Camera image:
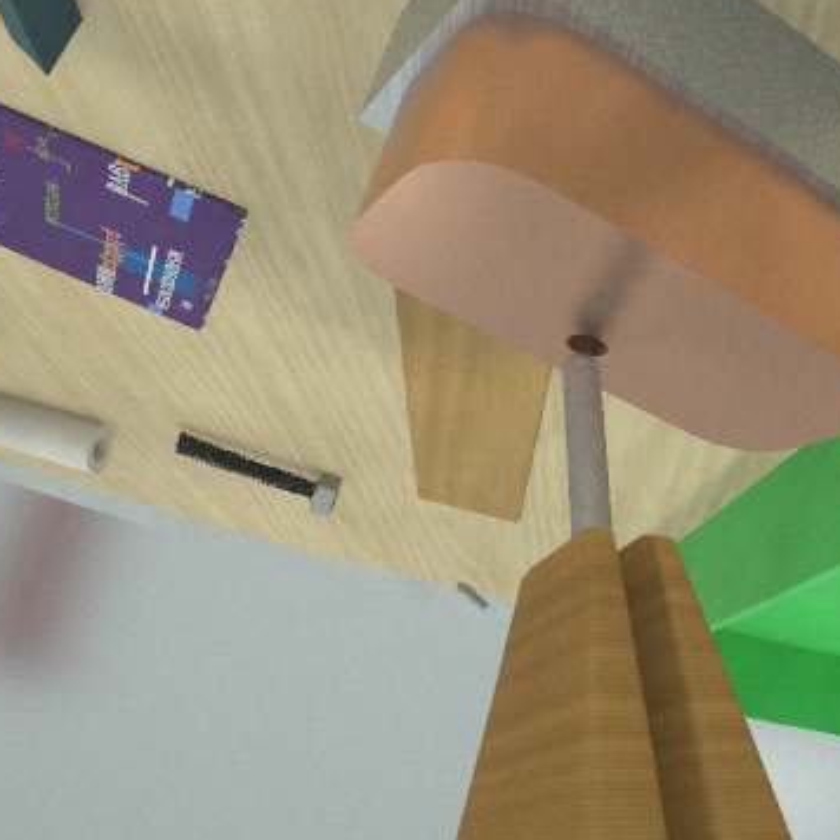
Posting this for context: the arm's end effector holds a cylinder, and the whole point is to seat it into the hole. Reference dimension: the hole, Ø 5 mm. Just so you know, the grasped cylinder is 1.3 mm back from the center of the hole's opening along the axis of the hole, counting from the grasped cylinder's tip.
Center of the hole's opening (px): (586, 345)
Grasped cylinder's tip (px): (579, 354)
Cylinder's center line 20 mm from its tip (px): (591, 520)
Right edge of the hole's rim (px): (607, 350)
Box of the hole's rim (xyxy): [565, 334, 607, 356]
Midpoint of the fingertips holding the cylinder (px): (594, 552)
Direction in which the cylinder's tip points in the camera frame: [0.00, -0.83, 0.56]
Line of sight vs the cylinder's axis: 59°
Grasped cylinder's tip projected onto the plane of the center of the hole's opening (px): (582, 344)
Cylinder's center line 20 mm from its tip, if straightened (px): (539, 520)

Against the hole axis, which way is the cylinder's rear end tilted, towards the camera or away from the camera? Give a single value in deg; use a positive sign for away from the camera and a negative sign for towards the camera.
-6

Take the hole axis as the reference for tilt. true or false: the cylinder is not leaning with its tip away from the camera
false

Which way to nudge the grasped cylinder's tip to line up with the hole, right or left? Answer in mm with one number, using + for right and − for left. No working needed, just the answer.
+0.5

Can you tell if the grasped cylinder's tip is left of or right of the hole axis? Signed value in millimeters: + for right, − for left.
-0.5

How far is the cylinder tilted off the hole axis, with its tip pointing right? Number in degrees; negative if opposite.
-15

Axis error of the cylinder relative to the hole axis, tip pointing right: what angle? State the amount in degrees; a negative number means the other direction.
-15

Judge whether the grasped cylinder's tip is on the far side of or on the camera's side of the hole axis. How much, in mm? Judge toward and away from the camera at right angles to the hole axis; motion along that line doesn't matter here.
0.0 mm

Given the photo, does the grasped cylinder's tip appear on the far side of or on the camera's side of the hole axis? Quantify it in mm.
0.0 mm
